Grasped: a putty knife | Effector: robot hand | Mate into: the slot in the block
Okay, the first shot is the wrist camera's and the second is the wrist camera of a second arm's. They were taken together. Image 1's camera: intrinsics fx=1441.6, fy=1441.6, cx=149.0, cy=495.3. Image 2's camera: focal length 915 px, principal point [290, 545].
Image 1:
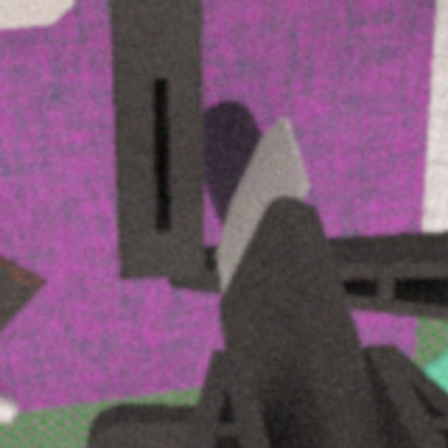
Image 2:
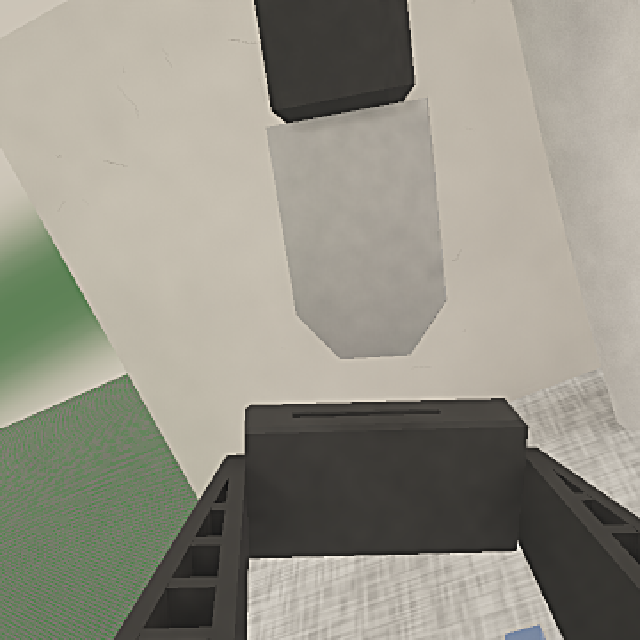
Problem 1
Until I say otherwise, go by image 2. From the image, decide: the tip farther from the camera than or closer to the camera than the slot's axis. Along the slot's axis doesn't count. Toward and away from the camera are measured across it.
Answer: closer

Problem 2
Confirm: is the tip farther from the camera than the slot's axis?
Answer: no

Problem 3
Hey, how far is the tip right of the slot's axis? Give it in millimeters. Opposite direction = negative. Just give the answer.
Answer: +1.5

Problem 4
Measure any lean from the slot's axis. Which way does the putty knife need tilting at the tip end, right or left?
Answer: Left

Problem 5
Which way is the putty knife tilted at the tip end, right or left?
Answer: Right

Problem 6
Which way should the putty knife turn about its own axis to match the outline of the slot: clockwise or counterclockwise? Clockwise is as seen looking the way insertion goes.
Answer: counterclockwise

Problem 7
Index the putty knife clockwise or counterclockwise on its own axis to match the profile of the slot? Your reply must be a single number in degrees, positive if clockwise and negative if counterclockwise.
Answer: -24

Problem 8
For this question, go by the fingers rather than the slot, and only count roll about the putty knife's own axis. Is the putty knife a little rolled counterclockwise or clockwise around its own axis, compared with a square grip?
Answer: clockwise
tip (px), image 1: [247, 171]
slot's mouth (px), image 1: [161, 156]
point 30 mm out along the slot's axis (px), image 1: [170, 194]
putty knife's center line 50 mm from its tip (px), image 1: [276, 297]
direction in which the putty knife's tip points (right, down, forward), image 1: [-0.02, -0.54, 0.84]
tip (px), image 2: [375, 356]
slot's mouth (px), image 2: [366, 413]
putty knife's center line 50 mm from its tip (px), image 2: [331, 13]
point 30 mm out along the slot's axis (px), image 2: [368, 244]
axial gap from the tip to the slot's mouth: 13.9 mm
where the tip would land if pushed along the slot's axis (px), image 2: [373, 436]
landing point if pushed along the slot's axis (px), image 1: [240, 154]
